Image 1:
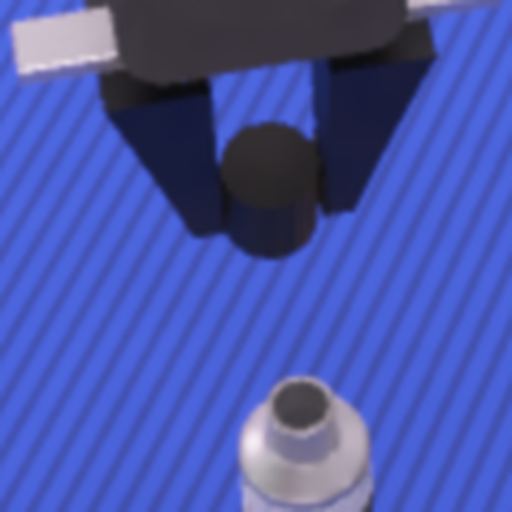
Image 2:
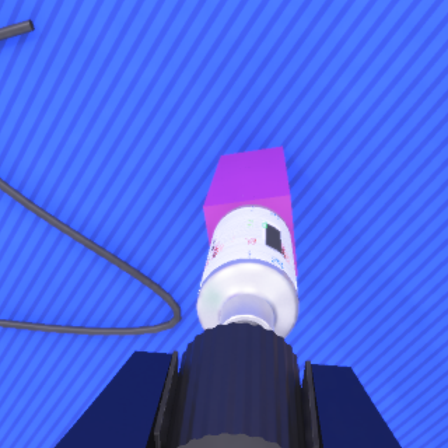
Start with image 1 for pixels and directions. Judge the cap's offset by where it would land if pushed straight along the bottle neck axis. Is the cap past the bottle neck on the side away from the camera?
Yes
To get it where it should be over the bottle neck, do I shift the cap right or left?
right
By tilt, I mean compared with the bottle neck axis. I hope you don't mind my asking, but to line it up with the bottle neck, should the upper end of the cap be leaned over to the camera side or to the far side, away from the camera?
Far side
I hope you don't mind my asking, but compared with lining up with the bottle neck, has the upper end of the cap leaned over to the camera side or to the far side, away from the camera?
Camera side
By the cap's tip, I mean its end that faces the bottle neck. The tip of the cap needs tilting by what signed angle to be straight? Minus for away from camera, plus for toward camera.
+8°
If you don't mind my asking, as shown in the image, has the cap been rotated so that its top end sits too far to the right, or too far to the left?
Its top end sits 2° too far to the right.
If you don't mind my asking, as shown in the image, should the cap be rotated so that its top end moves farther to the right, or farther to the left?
Its top end should move 2° farther to the left.
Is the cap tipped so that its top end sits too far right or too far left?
right
